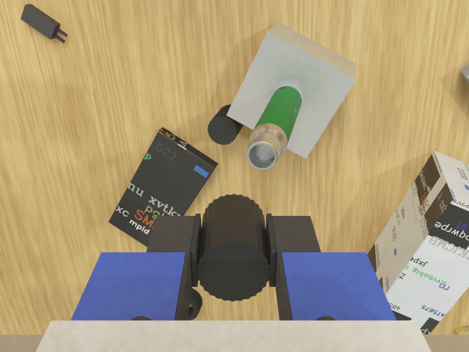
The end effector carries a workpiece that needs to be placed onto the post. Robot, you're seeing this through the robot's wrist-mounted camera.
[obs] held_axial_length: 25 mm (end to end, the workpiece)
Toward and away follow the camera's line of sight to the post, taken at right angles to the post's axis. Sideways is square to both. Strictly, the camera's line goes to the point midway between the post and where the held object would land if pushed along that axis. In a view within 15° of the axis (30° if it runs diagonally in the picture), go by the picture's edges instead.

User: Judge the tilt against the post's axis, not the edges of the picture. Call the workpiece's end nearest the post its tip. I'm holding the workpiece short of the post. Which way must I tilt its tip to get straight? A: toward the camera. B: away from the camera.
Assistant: A
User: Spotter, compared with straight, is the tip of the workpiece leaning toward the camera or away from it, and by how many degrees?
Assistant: Away from the camera, 6°
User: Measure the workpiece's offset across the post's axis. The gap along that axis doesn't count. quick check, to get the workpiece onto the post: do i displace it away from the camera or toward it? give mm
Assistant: toward the camera, 1.0 mm
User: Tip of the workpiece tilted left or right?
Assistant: Left
